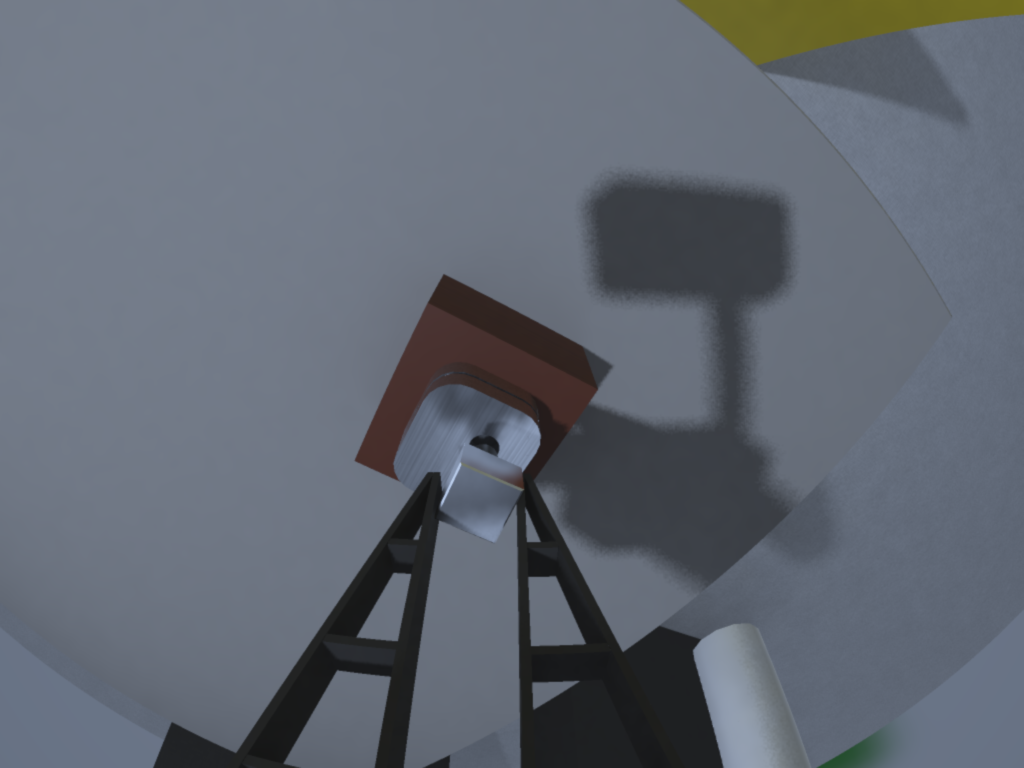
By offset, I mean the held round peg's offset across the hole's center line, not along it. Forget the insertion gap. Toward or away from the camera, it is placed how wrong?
Too far away from the camera
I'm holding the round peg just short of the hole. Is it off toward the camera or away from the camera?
It's off away from the camera.
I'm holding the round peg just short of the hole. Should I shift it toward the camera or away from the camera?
I should shift it toward the camera.
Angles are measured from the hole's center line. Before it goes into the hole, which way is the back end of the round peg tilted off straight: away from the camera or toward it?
The back end is tilted 15° toward the camera.
